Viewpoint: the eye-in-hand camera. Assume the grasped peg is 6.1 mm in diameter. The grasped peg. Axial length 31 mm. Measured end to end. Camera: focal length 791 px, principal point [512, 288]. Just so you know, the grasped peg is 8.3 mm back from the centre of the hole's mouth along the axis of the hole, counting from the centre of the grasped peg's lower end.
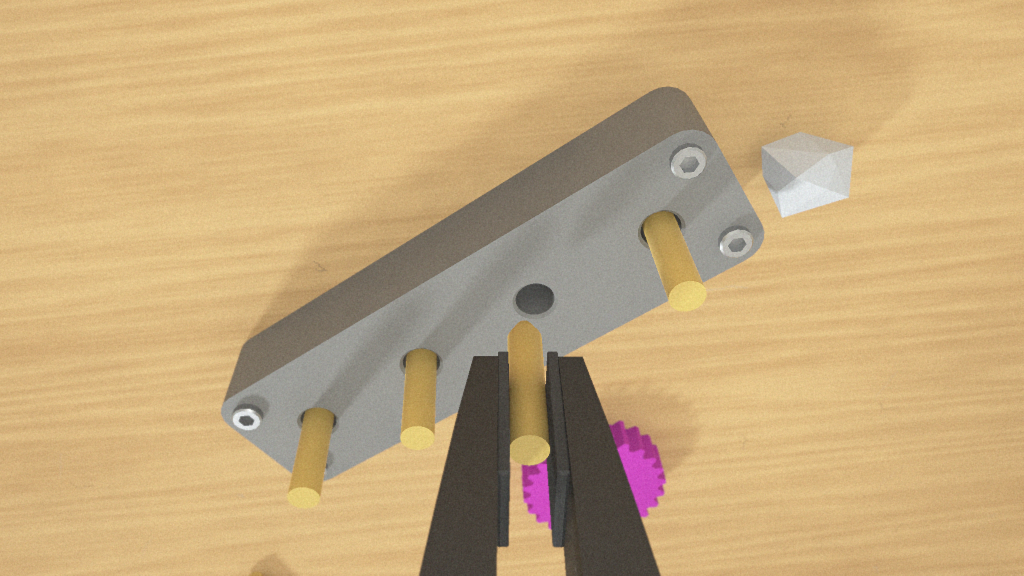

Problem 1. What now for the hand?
Swing the grasped peg's back end 2° to the right and 4° away from the viewer, pivoting on its tip. Move the grasped peg 0.0026 m to the right and 0.0009 m away from the viewer. Then push it straight in.
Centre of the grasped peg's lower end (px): [524, 326]
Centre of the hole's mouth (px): [535, 301]
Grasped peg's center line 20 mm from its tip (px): [527, 400]
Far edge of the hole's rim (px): [537, 316]
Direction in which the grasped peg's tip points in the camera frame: [-0.01, -0.54, 0.84]
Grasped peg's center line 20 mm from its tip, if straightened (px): [532, 405]
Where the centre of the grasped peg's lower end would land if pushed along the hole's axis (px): [521, 299]
